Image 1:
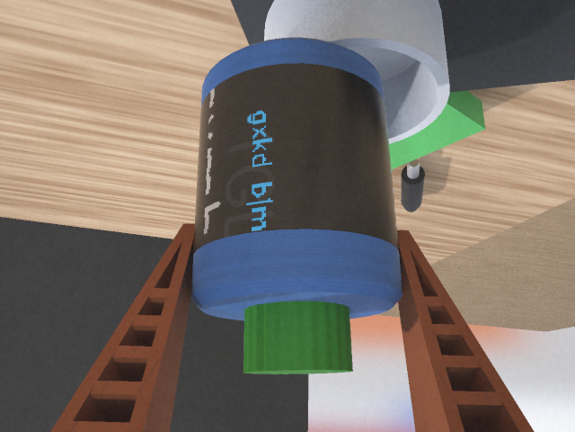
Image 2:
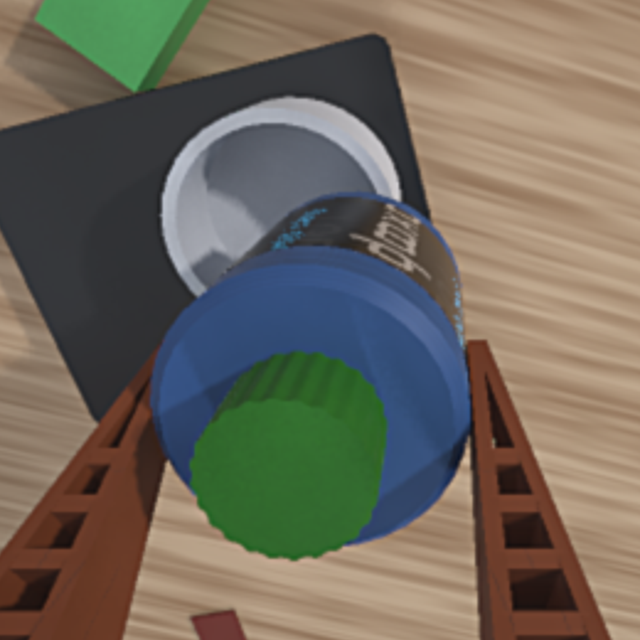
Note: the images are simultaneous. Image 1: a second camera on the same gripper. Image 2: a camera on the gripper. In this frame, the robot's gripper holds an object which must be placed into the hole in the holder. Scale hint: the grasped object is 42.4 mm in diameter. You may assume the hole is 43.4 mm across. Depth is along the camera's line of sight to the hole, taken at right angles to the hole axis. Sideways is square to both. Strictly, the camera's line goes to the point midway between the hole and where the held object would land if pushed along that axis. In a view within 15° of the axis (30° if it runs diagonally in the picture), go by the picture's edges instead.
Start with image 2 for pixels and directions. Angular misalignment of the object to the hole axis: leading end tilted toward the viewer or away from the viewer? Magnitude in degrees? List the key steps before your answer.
If it were straight, the object would be seen about 23° from end-on
It's seen about 21° from end-on
Its tail end leans 23 - 21 = 2° toward the viewer, so its leading end points away from the viewer
So: away, 2 deg
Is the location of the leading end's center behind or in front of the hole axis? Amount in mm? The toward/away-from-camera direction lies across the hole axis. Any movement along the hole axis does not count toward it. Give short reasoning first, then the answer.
Image 2: leading end at (358, 291), hole at (280, 228)
Image 1: leading end at (292, 91), hole at (352, 103)
Let g be the gap along the axis, d the offset away from image 2's camera, and s the offset to the right in image 2
s ≈ 19.7 mm
In image 2 it looks 1.7 mm out along the axis: 0.34 g + 0.92 d - 0.2 s = 1.7
In image 1 it looks -3.5 mm out along the axis: 0.82 g - 0.48 d - 0.31 s = -3.5
Solving: g = 5.6 mm, d = 4.1 mm
So: behind, 4.1 mm
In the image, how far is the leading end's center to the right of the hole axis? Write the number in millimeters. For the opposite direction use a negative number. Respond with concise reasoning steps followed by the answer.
Leading end at (358, 291), hole at (280, 228)
Gap along the axis ≈ 5.6 mm
Pushed straight in, it lands at (360, 281)
Its miss has a component of 94.0 px to the right
Scale that way ≈ 4.78 px/mm
Offset = 94.0 / 4.78 = 19.7 mm
So: +19.7
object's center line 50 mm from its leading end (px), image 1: (296, 302)
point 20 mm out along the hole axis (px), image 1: (354, 170)
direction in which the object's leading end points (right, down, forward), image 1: [-0.01, -0.94, 0.34]
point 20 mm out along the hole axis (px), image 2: (258, 260)
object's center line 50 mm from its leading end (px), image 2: (308, 418)
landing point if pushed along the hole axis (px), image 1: (292, 72)
